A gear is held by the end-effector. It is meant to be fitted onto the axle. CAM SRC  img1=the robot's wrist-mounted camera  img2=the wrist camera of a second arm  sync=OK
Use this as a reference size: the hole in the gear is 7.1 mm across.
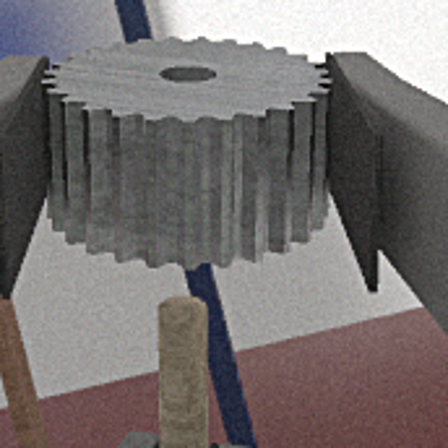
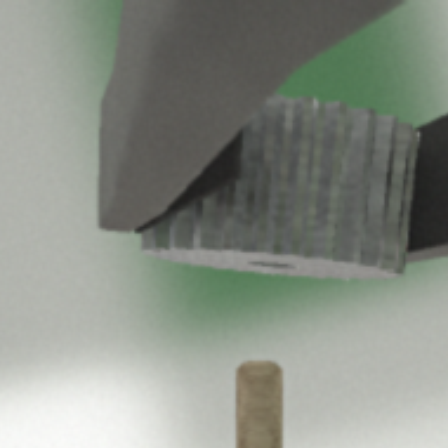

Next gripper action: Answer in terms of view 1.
Swing the gear's tail end 12 degrees away from the camera, pivoting on its leading end. Move the gear 1.0 mm left and 2.4 mm away from the camera. Then push it straight on.
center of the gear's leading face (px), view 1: (187, 206)
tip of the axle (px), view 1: (181, 300)
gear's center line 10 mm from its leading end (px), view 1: (187, 133)
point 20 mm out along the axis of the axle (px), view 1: (179, 151)
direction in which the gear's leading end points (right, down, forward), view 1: [0.00, 0.95, 0.31]
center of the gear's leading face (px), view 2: (272, 265)
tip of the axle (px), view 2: (259, 363)
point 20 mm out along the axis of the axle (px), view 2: (259, 219)
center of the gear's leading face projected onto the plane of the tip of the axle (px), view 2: (272, 361)
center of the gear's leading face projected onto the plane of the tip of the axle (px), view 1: (189, 305)
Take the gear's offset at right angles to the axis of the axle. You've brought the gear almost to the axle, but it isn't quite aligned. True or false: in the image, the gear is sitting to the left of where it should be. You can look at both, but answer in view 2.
False
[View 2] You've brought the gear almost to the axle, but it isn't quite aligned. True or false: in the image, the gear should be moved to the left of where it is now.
True
